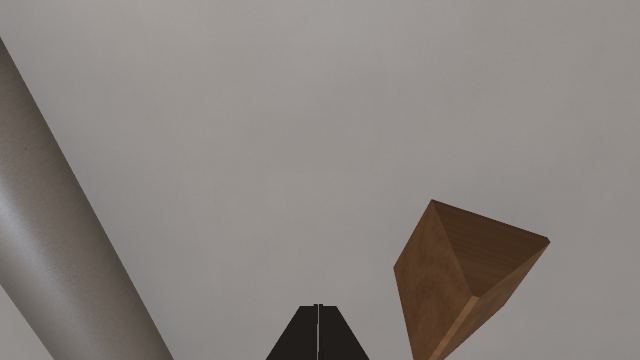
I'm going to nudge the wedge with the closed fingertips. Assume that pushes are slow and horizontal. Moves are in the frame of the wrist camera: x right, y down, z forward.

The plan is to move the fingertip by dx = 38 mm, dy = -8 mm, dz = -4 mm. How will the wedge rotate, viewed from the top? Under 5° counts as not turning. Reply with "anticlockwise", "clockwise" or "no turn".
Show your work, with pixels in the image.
The push goes from (318, 321) to (457, 296).
In the image, it goes mostly right.
The center of mass is at (464, 277). Projected to the push's height, it's at (487, 330).
The push's line passes above the center of mass.
Pushing right, above the center of mass, turns it clockwise.
Answer: clockwise

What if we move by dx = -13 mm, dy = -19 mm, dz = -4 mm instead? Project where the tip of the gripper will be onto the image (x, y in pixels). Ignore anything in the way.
(272, 254)

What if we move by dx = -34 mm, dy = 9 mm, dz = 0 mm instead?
(198, 354)

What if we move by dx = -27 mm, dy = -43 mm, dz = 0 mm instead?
(223, 170)

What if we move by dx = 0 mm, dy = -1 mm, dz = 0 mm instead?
(318, 319)

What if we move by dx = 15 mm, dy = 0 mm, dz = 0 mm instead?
(370, 321)

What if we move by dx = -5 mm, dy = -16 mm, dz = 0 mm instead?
(298, 265)

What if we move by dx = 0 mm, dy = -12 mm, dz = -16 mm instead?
(317, 292)
